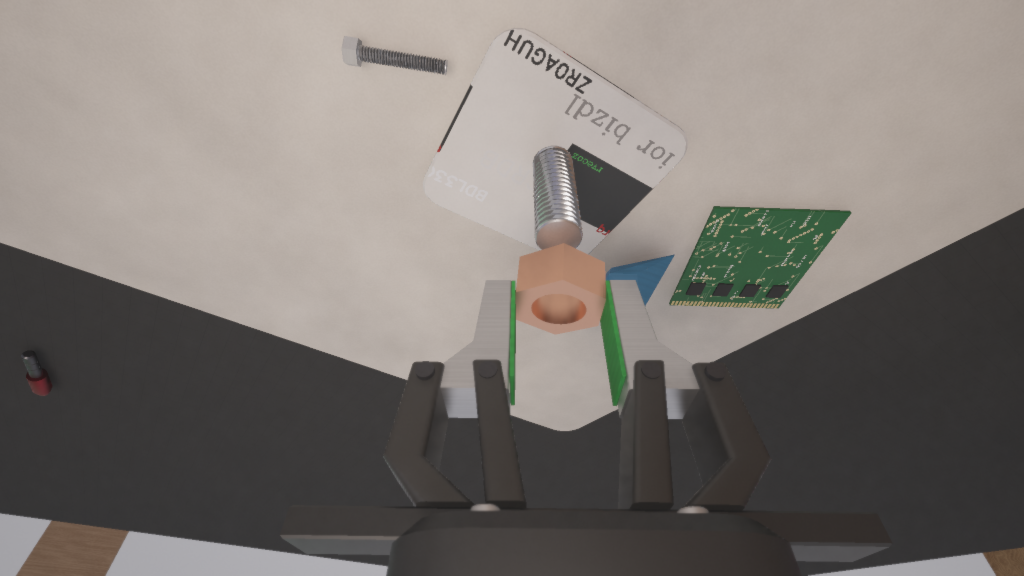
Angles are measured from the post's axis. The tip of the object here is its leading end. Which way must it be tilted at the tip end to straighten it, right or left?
left
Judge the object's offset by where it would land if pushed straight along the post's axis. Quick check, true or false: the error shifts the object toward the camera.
False
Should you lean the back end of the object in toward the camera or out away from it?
toward
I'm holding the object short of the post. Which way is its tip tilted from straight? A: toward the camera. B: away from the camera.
A
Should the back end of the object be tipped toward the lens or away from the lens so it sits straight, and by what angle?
Toward the lens, 5°
